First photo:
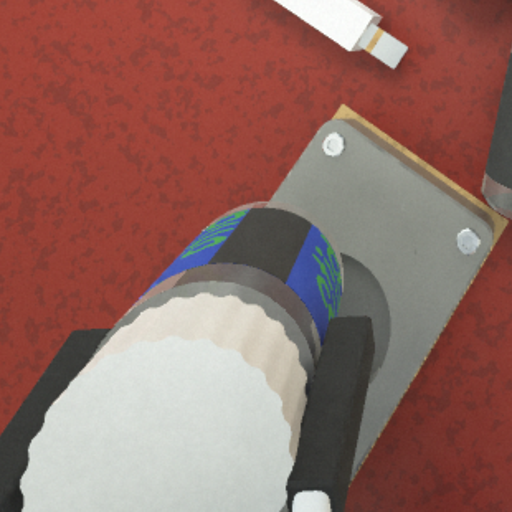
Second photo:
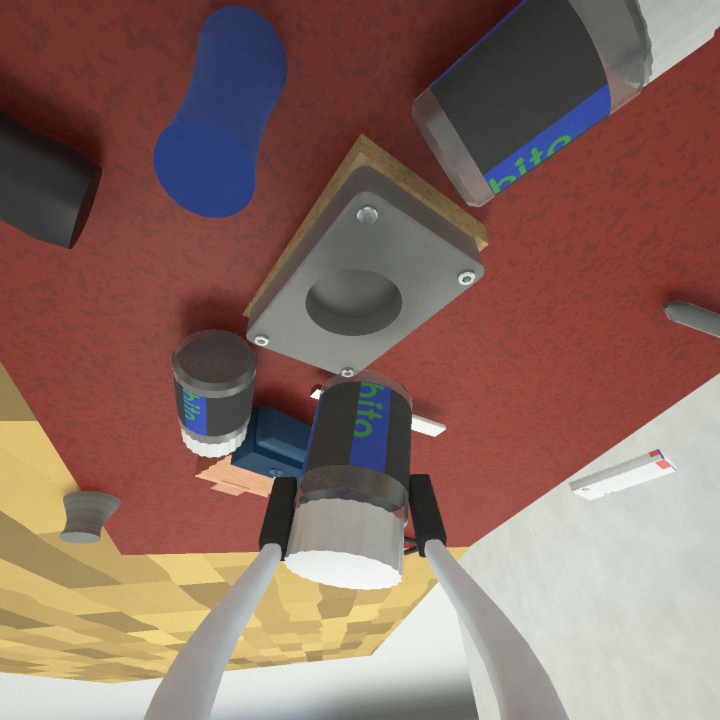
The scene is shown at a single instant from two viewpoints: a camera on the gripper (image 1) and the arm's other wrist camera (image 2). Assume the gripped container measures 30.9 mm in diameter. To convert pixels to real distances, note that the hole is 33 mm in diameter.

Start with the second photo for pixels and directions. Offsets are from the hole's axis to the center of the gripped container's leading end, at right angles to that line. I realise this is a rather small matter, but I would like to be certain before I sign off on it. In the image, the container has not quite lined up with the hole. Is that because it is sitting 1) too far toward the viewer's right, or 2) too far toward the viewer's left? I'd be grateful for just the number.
1
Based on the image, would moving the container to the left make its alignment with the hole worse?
No
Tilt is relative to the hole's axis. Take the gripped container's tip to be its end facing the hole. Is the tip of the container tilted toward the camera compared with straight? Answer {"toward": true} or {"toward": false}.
{"toward": false}
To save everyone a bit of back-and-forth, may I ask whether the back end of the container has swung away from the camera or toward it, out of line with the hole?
Toward
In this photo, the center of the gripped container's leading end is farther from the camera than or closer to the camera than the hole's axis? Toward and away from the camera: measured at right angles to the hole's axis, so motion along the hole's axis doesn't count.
Farther
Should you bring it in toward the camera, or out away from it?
In toward the camera
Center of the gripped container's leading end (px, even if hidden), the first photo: (263, 280)
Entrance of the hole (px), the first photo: (318, 329)
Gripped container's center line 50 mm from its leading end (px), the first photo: (174, 447)
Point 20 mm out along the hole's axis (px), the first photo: (289, 364)
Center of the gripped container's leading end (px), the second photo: (366, 396)
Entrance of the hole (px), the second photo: (354, 305)
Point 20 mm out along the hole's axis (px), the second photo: (355, 353)
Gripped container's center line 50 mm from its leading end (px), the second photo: (345, 551)
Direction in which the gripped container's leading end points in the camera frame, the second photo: [0.12, -0.73, 0.68]
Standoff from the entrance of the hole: 26.2 mm
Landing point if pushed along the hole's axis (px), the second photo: (364, 335)
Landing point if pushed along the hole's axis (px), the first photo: (304, 251)
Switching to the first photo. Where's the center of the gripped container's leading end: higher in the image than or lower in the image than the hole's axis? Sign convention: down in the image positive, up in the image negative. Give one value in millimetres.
-16.3
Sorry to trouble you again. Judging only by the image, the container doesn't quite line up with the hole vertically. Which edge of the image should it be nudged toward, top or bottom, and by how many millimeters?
Bottom, 16.3 mm
